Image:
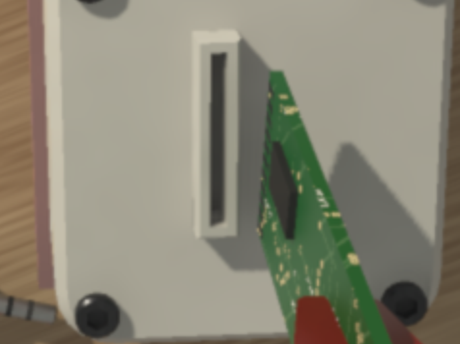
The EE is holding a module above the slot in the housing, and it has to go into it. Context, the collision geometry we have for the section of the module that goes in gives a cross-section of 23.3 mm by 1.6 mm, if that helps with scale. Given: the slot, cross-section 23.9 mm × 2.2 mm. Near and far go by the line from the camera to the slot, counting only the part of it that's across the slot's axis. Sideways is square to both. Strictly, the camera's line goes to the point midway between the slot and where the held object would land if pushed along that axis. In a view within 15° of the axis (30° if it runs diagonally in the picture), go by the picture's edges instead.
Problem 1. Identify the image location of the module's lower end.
(269, 151)
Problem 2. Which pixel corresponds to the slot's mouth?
(218, 141)
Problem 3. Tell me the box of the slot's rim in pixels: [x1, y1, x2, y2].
[210, 52, 227, 227]
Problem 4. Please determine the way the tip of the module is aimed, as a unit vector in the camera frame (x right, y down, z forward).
[-0.02, -0.43, 0.90]
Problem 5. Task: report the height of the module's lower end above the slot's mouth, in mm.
1.9 mm
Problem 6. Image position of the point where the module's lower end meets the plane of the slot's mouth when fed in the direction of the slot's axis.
(266, 146)
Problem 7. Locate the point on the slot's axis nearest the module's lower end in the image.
(220, 146)
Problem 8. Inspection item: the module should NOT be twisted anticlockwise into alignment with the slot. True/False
False
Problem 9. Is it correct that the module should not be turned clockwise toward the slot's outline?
Yes
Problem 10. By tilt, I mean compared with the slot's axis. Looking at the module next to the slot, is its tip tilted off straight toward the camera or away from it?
Its tip is tilted off toward the camera.
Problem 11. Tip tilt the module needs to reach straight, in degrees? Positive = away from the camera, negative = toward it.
+8°
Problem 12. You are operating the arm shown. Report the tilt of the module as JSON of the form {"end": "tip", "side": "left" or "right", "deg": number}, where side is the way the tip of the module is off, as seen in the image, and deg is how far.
{"end": "tip", "side": "right", "deg": 4}
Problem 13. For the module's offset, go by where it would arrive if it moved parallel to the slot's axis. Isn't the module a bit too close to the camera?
No
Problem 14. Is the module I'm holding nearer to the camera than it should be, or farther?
It's farther than it should be.
